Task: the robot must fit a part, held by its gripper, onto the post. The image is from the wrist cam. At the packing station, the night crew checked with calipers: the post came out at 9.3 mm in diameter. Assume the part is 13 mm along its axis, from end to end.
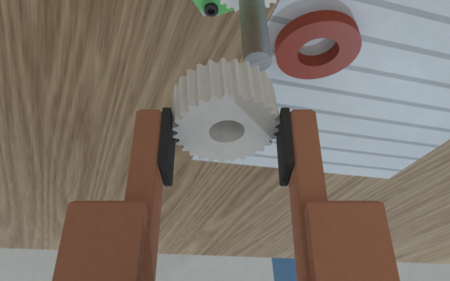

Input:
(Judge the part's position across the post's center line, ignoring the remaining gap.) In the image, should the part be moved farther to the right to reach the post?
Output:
Yes
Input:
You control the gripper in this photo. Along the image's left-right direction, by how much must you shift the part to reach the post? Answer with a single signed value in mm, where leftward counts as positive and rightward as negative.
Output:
-11 mm
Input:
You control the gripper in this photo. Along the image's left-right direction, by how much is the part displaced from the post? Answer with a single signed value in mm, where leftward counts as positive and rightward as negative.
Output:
+11 mm
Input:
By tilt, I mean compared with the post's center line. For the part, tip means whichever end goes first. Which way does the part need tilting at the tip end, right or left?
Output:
Right
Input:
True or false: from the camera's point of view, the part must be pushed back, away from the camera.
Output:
True
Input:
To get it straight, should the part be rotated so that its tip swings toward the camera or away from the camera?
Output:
Toward the camera
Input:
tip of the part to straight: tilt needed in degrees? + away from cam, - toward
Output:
-3°
